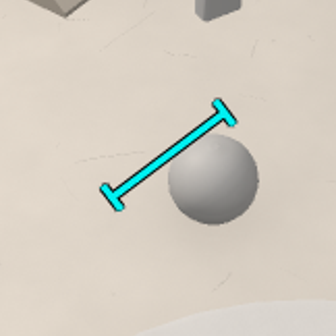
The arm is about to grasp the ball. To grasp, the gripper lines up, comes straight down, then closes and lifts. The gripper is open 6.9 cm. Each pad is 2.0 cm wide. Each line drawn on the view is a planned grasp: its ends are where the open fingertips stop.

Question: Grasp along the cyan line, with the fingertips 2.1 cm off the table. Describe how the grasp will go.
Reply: A finger catches its edge, and pushes it aside.
